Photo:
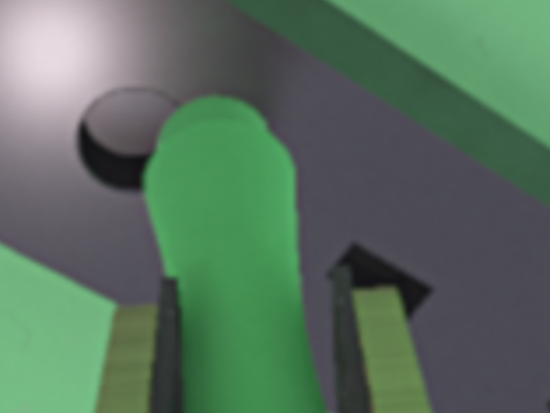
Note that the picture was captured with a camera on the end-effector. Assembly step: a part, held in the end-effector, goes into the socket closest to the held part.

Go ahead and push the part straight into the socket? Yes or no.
No. Swing the part's tail end 5° to the near side, pivoting on its tip. Shift the part 7.9 mm left. Then slide it straight in.
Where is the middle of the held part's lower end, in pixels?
(213, 138)
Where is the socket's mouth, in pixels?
(135, 142)
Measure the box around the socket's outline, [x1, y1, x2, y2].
[78, 89, 191, 192]
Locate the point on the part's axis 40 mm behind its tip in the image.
(252, 401)
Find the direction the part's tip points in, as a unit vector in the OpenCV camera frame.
[-0.12, -0.57, 0.82]
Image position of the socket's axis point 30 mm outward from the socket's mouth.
(133, 299)
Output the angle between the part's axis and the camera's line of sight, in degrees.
30°
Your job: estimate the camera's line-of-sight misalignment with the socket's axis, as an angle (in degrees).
25°
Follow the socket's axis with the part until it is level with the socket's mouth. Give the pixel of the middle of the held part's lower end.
(212, 136)
